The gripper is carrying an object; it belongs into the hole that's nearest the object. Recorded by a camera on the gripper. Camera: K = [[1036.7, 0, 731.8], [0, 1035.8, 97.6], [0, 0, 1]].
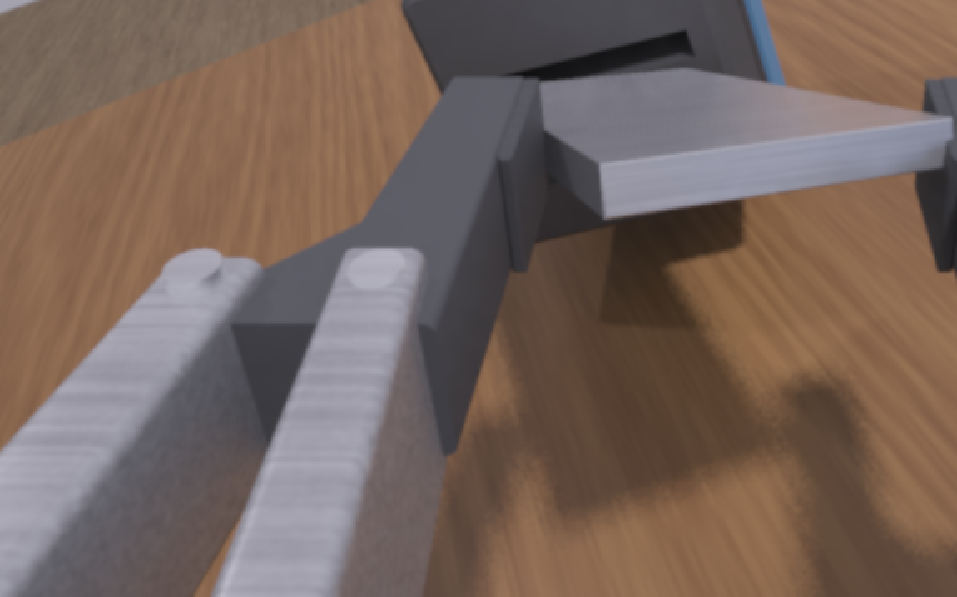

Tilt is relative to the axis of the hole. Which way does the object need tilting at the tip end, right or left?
Right

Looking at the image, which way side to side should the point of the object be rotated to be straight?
Right

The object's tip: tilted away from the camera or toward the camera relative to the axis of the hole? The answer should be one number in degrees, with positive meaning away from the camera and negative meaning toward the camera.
28.4

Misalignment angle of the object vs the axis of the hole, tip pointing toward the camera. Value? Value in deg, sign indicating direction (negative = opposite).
-28.4

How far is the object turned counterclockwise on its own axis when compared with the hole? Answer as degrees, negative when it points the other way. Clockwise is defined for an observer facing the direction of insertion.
-15.5

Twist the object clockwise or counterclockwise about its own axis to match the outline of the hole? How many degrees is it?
15.5° counterclockwise

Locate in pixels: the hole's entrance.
[593, 67]

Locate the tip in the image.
[587, 92]

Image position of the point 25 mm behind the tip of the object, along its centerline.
[621, 104]

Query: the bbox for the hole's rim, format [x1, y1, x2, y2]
[492, 29, 695, 104]

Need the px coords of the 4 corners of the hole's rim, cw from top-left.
[492, 77], [686, 29], [695, 57], [503, 104]

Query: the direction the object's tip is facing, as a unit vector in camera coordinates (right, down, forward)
[-0.35, -0.08, 0.93]

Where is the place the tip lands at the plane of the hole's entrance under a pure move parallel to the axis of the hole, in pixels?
[593, 66]

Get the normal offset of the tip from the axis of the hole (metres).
0.000
